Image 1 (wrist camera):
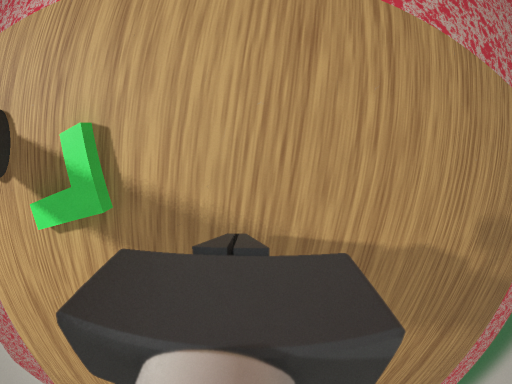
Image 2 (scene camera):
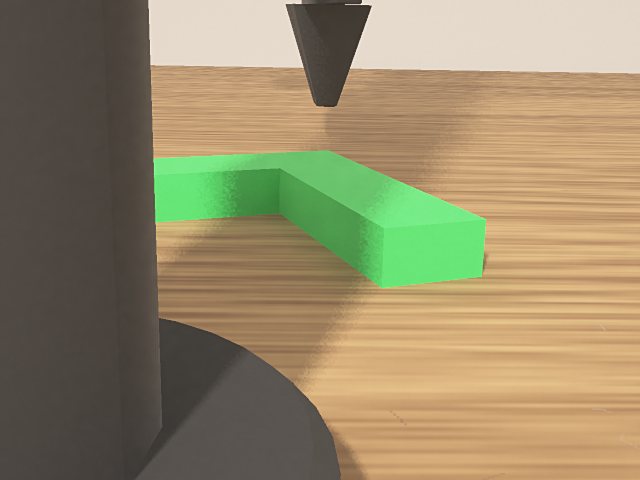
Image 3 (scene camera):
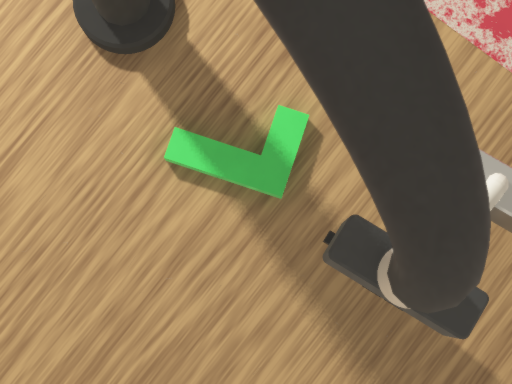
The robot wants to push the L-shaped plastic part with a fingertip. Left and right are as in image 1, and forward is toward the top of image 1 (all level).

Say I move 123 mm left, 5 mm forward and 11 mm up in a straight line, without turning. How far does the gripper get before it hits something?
All the way
